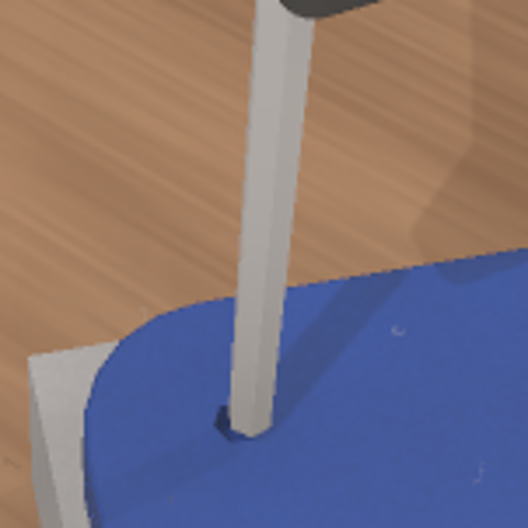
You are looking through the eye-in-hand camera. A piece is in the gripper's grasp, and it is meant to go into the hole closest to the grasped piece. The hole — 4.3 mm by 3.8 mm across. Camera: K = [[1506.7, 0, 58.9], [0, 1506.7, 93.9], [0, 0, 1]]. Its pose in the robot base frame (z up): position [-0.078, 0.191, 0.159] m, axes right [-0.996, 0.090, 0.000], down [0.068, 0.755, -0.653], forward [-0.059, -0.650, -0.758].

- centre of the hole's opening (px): (236, 422)
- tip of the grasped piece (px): (249, 418)
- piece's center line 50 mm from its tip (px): (281, 42)
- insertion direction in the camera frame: [0.00, 0.65, 0.76]
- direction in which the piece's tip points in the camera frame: [0.05, 0.65, 0.76]
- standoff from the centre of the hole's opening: 2 mm
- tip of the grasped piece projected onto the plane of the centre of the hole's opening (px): (247, 430)
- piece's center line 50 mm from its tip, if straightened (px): (323, 37)

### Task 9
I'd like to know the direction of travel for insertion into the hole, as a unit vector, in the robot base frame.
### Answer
[0.00, 0.00, -1.00]

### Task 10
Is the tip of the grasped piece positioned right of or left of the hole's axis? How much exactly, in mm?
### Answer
right, 1 mm

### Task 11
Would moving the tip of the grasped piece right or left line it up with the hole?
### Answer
left

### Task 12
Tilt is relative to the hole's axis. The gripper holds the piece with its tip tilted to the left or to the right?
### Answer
The tip is tilted to the right.

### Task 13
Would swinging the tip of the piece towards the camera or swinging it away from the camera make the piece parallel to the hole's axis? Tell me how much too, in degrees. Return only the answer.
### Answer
towards, 1.2°

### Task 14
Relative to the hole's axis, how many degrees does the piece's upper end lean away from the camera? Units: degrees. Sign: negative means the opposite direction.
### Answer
-1.2

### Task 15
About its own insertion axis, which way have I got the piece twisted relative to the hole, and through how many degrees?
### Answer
Counterclockwise, through 18.6 degrees.

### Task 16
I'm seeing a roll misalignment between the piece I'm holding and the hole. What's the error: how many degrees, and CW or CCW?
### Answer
18.6° CCW

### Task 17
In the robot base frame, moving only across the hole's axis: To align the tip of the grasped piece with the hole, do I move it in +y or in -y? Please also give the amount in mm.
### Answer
-y, 1 mm
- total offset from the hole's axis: 1 mm
